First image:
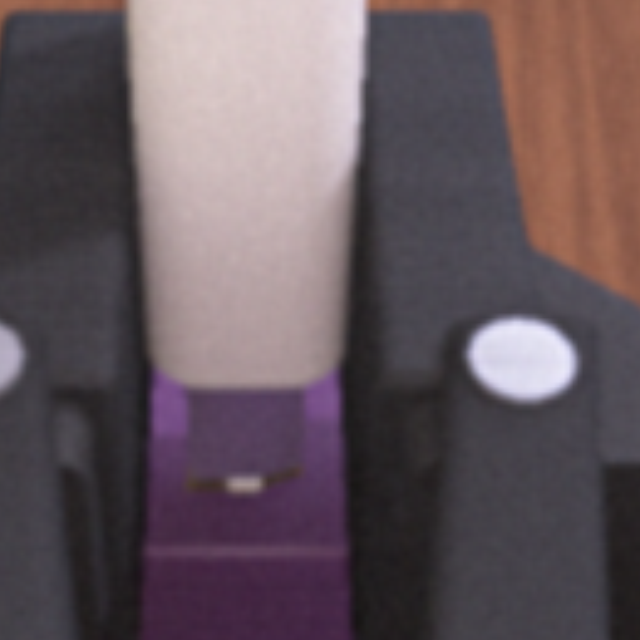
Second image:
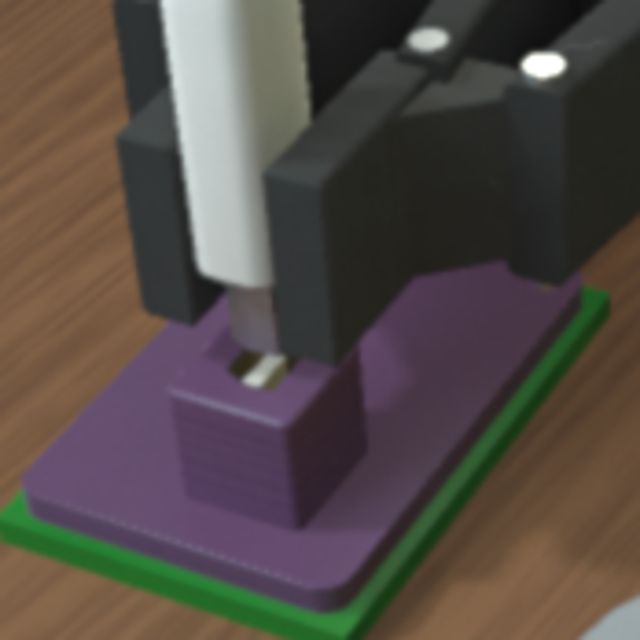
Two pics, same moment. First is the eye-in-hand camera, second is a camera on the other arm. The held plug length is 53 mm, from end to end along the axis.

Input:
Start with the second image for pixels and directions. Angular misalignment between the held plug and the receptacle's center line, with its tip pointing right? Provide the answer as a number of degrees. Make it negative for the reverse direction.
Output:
0
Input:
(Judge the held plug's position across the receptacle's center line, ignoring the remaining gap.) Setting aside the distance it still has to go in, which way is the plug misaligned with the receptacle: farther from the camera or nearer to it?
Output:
Farther
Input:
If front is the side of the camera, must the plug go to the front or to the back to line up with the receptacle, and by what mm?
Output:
To the front, 1.8 mm.
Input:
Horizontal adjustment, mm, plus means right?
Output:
-1.1 mm
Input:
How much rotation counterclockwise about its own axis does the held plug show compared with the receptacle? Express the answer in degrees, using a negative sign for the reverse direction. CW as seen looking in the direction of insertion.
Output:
0
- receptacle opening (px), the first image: (244, 439)
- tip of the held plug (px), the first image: (246, 434)
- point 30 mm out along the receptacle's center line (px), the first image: (244, 91)
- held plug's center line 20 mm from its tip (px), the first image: (246, 208)
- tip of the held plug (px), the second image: (269, 333)
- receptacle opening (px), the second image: (263, 364)
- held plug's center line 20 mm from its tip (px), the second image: (253, 196)
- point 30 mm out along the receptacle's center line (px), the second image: (238, 155)
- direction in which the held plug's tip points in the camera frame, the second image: [0.08, 0.71, 0.70]
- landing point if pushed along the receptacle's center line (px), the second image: (271, 354)
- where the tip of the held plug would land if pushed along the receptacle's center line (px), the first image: (246, 464)
